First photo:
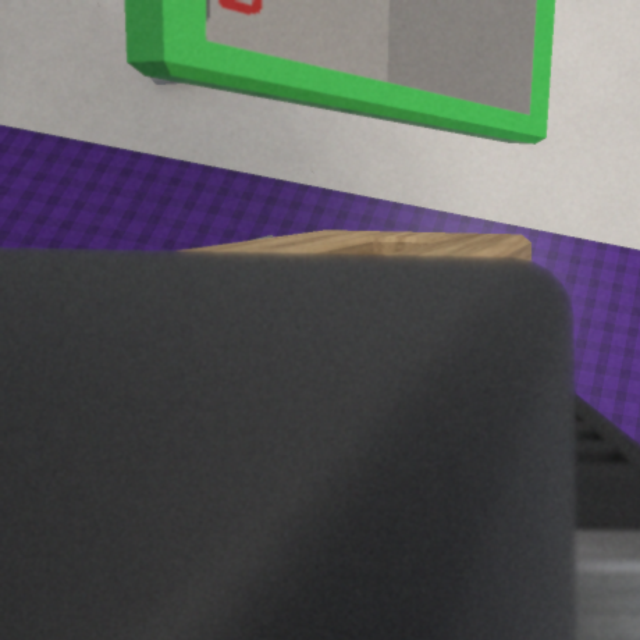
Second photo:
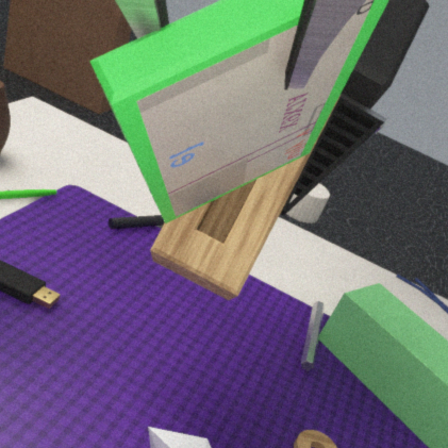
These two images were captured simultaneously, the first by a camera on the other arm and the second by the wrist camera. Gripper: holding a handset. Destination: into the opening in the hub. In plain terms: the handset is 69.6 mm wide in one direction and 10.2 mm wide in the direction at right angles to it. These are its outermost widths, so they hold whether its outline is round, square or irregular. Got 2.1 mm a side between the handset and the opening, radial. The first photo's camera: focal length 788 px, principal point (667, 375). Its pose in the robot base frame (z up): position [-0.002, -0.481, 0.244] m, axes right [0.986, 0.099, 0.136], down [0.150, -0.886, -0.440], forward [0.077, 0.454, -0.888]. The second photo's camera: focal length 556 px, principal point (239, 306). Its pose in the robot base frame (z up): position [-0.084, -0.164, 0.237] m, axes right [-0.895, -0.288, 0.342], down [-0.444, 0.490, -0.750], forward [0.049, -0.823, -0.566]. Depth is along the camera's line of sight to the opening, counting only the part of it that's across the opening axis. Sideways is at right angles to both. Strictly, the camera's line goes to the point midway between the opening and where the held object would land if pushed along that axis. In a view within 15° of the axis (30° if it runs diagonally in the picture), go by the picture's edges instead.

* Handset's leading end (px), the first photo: (378, 117)
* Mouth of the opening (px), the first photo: (341, 252)
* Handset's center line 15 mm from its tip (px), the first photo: (380, 19)
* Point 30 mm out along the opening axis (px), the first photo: (325, 42)
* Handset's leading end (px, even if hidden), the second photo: (232, 178)
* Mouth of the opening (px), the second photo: (245, 168)
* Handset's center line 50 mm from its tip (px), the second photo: (237, 138)
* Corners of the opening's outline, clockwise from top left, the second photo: (267, 94), (293, 109), (223, 243), (196, 229)
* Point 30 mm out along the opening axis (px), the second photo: (255, 147)
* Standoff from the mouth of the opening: 20.9 mm
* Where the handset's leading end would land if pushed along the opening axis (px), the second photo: (227, 190)
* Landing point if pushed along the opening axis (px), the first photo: (386, 245)
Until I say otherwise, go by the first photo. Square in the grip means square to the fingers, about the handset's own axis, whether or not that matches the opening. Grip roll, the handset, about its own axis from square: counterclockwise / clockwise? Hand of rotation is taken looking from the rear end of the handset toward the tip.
Counterclockwise
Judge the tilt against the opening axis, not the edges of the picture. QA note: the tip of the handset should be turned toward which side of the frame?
Right
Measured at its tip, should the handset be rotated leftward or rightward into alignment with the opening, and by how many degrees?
Rightward, 4.7°
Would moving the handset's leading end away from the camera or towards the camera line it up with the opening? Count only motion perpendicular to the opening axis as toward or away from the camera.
Towards
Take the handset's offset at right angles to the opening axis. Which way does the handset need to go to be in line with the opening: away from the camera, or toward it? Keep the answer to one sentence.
It needs to go toward the camera.
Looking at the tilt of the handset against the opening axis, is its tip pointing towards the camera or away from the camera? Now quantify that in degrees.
Towards, 0.3°
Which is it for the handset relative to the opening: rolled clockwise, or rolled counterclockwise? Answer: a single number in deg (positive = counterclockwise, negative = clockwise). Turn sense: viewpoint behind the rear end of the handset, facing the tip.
-36.1
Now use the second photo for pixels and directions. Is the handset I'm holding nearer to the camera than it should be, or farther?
It's nearer than it should be.
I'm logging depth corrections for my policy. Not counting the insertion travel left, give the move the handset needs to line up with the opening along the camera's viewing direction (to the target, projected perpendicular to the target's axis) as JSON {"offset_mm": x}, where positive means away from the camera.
{"offset_mm": 13.6}
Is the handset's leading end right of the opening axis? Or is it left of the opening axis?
Left
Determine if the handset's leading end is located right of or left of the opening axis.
Left
